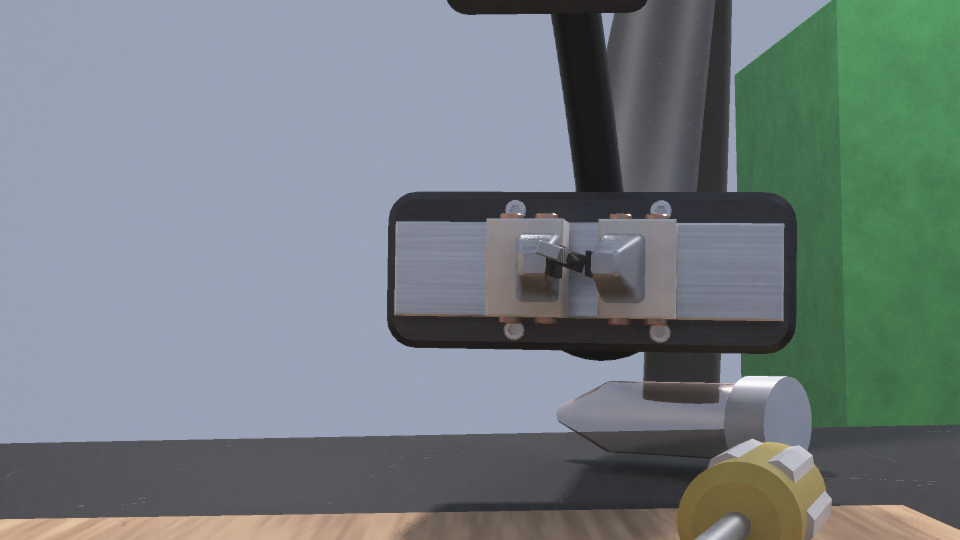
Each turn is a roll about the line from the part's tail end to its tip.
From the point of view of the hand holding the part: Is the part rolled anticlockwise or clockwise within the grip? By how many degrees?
18.6° anticlockwise

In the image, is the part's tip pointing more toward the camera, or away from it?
Toward
